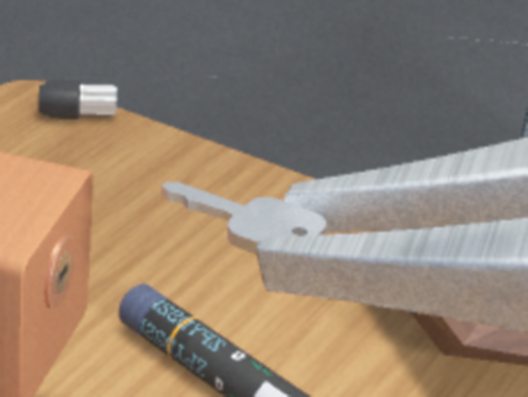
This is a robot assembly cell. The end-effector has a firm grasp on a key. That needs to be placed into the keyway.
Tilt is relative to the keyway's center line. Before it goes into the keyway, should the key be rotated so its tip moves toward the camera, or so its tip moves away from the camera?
It should be rotated so its tip moves toward the camera.
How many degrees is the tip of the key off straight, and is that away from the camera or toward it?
11°, away from the camera
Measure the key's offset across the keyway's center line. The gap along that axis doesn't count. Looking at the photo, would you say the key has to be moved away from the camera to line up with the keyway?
Yes
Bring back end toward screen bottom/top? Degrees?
Toward screen top, 8°
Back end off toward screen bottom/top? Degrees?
Toward screen bottom, 8°
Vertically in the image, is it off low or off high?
High
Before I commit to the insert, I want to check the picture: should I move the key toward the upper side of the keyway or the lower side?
Move it toward the lower side in the picture.
